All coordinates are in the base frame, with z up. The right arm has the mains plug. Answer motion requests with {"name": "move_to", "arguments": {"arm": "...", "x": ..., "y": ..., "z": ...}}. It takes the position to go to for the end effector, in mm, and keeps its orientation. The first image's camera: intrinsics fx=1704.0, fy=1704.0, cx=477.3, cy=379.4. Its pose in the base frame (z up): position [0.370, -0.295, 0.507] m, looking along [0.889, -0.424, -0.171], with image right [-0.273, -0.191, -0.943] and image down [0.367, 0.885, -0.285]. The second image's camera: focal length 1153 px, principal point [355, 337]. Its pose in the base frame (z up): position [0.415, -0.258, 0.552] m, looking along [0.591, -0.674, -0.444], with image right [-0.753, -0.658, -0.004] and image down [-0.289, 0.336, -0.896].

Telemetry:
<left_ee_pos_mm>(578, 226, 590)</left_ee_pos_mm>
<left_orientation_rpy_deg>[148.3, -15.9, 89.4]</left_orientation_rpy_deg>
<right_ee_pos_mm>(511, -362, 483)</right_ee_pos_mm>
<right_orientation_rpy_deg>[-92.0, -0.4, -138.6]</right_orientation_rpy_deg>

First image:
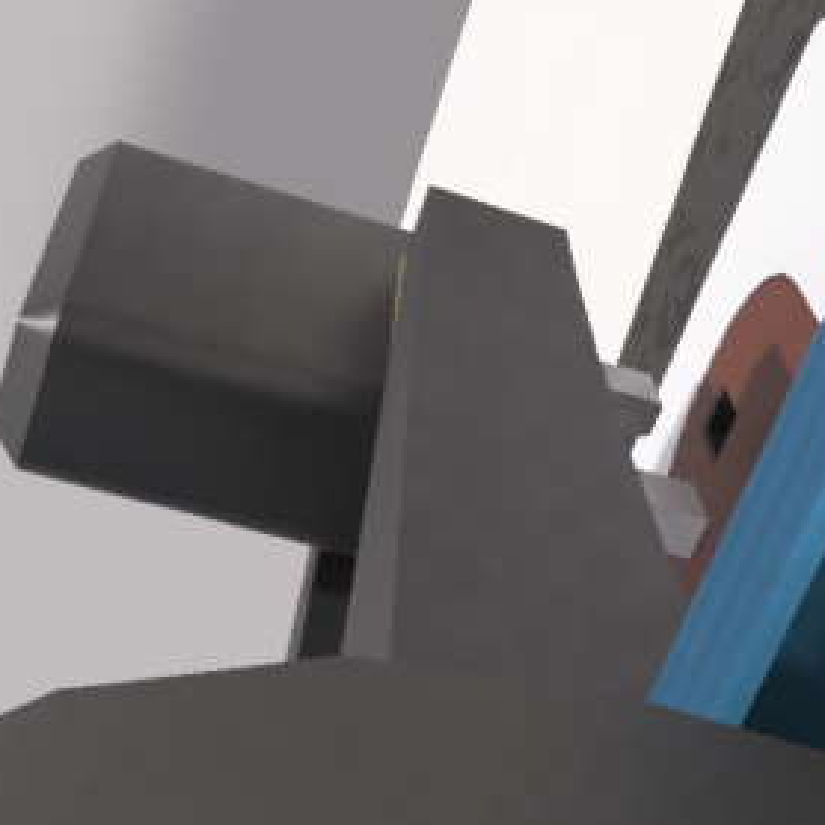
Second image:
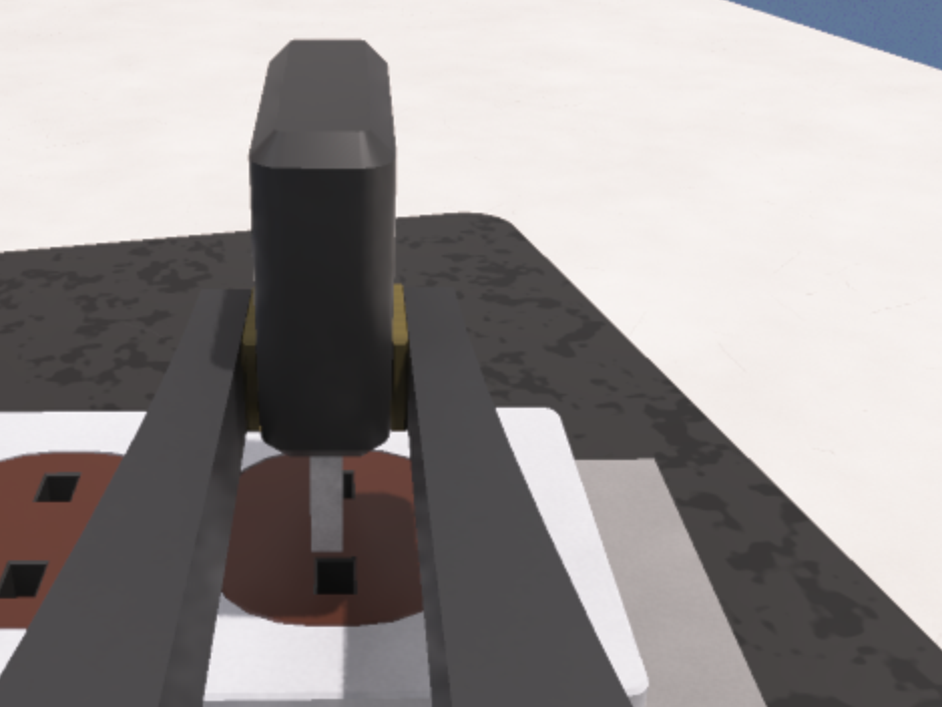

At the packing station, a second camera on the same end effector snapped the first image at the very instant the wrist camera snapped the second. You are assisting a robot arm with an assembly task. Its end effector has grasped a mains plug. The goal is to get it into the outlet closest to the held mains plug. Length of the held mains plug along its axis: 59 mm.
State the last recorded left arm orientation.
[148.3, -15.9, 89.4]
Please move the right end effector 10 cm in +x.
{"name": "move_to", "arguments": {"arm": "right", "x": 611, "y": -362, "z": 483}}
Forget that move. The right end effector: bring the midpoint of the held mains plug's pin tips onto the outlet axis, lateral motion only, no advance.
{"name": "move_to", "arguments": {"arm": "right", "x": 510, "y": -362, "z": 483}}
